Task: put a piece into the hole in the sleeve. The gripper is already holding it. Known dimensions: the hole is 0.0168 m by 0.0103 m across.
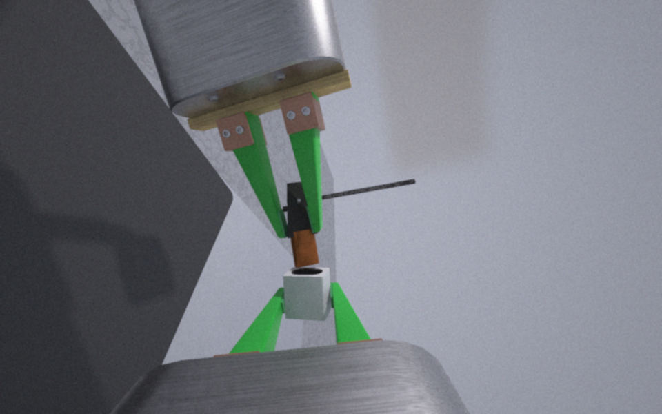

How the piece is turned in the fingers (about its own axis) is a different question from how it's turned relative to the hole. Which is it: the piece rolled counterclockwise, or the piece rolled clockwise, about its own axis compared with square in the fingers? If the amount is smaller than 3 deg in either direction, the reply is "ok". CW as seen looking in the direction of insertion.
Counterclockwise
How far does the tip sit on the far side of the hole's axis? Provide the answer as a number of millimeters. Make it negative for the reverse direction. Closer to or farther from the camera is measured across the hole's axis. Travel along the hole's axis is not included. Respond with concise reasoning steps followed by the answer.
Tip at [307, 265], hole at [307, 271]
Gap along the axis ≈ 2.1 mm
Pushed straight in, it lands at [307, 268]
Its miss has a component of 2.9 px away from the camera
Scale that way ≈ 0.49 px/mm
Offset = 2.9 / 0.49 = 5.9 mm
Answer: 5.9
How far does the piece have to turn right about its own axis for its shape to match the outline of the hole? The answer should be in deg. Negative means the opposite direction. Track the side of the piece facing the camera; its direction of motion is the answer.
-26
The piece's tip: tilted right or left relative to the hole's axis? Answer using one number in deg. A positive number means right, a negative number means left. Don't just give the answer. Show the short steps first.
Tip at [307, 265]
50 mm back along its center line: [294, 184]
If it were straight, that would be at [302, 181]
The difference has a component of 8.5 px left
At about 1.66 px/mm, that's 8.5 / 1.66 = 5.1 mm
Its rear end leans asin(5.1 / 50) = 6° that way, so its tip points right
Answer: 6
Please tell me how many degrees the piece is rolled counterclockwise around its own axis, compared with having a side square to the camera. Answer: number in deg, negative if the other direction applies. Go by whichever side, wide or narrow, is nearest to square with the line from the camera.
6
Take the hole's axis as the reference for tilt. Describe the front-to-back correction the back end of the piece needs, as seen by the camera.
Leaning toward the camera
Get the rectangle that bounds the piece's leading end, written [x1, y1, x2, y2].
[295, 262, 318, 267]
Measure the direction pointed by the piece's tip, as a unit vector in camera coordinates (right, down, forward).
[0.17, 0.98, -0.11]
